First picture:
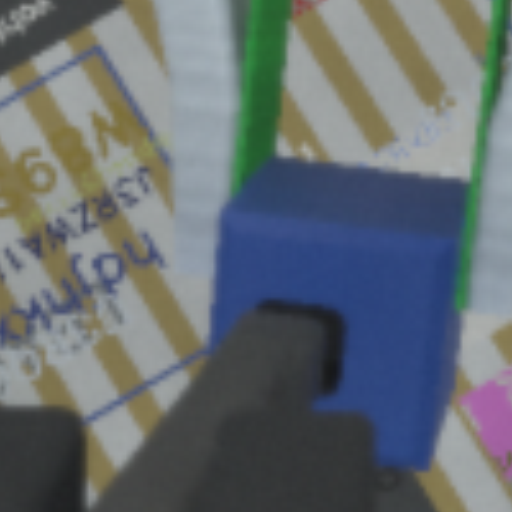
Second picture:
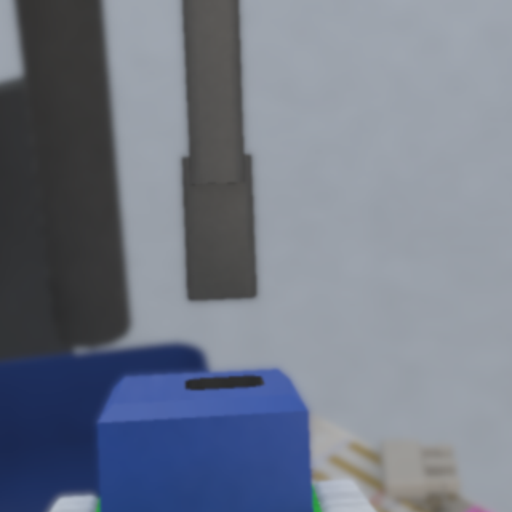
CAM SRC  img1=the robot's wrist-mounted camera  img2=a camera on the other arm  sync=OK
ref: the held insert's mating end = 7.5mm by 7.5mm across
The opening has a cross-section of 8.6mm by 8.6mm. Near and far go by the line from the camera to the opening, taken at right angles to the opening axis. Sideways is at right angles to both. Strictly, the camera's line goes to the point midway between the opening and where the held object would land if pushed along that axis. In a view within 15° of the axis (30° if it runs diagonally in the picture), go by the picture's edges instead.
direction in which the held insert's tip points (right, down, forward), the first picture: [0.10, -0.26, 0.96]
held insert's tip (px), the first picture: (279, 356)
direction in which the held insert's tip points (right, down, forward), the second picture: [0.04, 1.00, -0.02]
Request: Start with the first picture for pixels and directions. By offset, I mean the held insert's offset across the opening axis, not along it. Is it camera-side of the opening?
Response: Yes.
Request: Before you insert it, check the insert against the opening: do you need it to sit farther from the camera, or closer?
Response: Farther
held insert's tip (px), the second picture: (222, 297)
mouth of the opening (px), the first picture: (295, 349)
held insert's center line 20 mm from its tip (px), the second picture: (214, 111)
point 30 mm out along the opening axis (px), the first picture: (231, 455)
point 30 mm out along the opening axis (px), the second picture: (213, 106)
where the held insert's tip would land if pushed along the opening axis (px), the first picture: (296, 327)
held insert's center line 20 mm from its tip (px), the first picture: (233, 428)
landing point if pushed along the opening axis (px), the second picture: (225, 385)
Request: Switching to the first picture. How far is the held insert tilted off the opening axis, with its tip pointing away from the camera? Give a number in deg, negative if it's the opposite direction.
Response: 0.0
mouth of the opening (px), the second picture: (224, 382)
